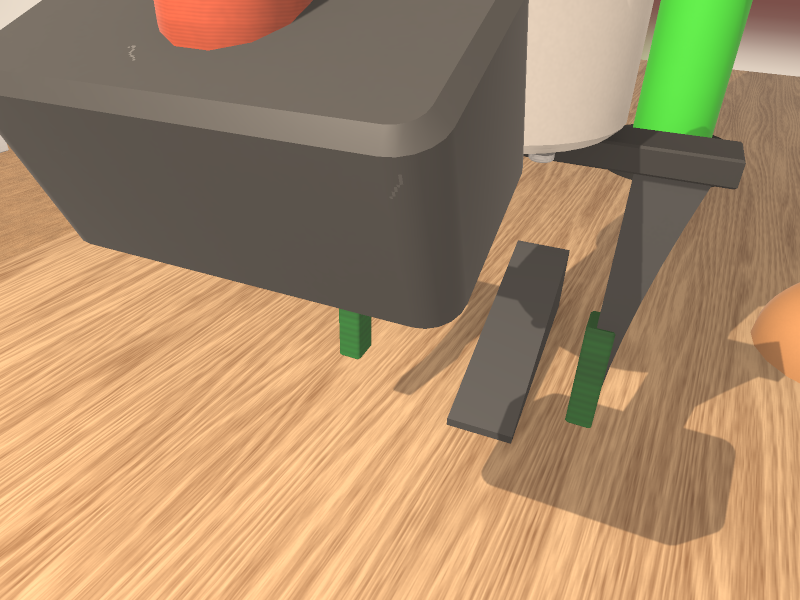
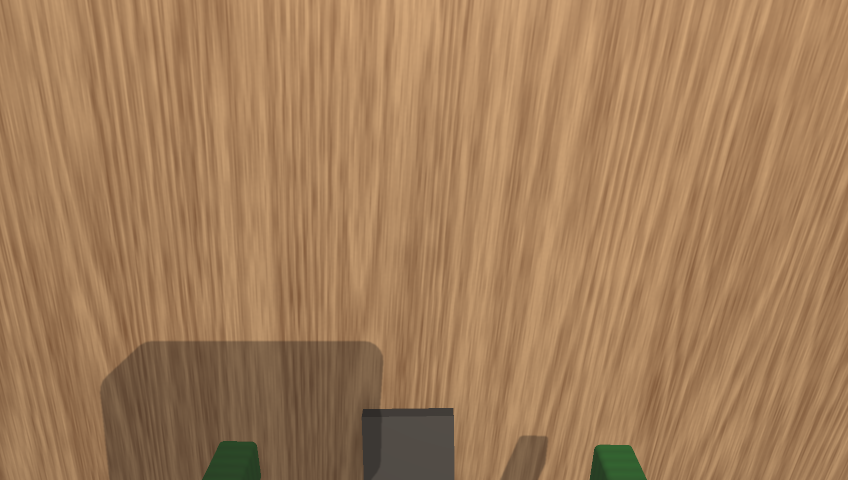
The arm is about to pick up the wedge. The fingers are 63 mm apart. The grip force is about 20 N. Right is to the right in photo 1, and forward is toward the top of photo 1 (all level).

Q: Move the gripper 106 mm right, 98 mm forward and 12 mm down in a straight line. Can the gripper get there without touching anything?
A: No
